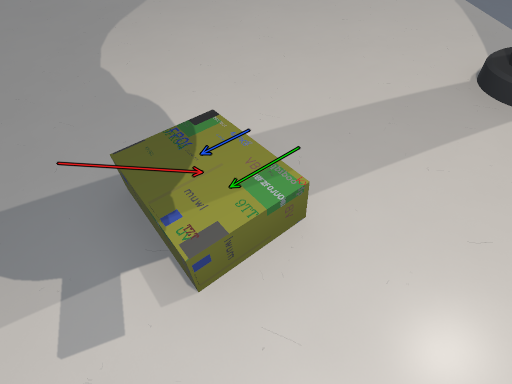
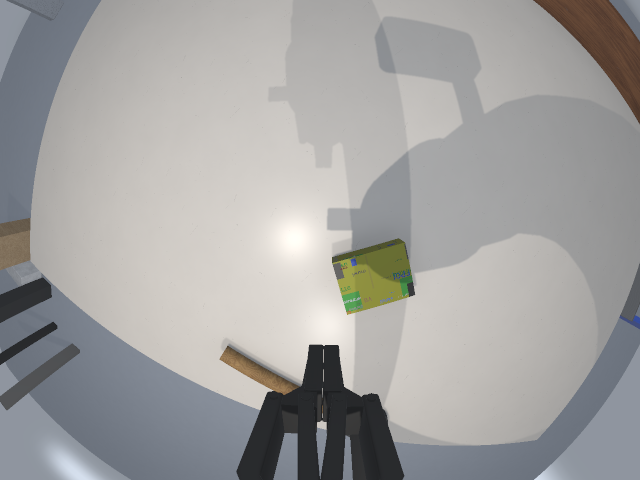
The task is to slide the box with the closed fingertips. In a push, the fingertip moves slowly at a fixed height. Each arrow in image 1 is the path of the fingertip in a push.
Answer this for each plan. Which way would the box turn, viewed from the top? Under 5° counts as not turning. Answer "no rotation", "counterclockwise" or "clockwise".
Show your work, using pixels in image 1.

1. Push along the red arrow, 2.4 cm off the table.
Center of mass: [207, 185]
Path: [58, 163] to [201, 172]
Looking along the push, its line passes 0.2 cm left of the center of mass.
The fingertip meets that side 46° from head-on, so it slides along it, and the force ends up left of the center of mass.
That turns it clockwise.
Answer: clockwise
